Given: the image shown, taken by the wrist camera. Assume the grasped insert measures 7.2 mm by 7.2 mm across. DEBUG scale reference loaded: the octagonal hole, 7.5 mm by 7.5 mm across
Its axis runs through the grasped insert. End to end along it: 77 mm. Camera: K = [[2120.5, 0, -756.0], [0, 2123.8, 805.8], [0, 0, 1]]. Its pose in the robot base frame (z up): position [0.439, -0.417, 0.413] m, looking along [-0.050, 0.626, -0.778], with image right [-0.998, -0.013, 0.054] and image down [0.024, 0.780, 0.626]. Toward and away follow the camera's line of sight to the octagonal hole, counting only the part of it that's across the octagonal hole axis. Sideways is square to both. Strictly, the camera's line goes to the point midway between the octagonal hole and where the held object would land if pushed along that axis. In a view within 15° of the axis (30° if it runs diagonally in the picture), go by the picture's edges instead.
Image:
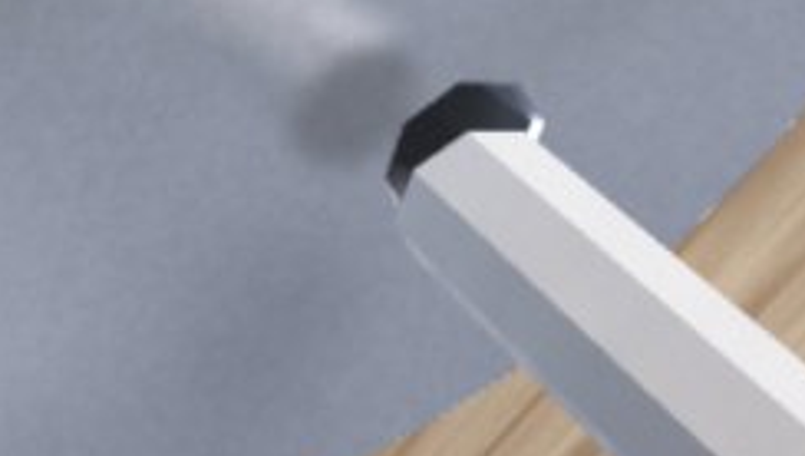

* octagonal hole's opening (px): (461, 152)
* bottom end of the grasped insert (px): (471, 198)
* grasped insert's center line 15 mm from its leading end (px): (608, 325)
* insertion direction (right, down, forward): [-0.05, -0.63, 0.78]
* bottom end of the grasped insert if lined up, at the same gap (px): (524, 200)
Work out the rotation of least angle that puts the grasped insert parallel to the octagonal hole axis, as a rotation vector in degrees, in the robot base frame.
[0, -4, 0]
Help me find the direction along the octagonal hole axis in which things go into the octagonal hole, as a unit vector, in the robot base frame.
[0.00, 0.00, -1.00]
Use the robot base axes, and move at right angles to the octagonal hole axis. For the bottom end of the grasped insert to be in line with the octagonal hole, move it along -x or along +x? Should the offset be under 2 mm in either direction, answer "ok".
-x
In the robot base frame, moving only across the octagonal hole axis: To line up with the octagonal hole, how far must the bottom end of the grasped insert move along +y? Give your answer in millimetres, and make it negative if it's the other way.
0.1
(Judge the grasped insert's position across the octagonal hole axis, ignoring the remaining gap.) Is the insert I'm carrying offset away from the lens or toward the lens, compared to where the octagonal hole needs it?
It's offset toward the lens.
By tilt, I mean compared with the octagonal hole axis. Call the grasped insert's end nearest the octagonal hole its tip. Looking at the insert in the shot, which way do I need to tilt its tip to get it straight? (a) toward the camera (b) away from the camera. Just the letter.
a
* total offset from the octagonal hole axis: 3.0 mm
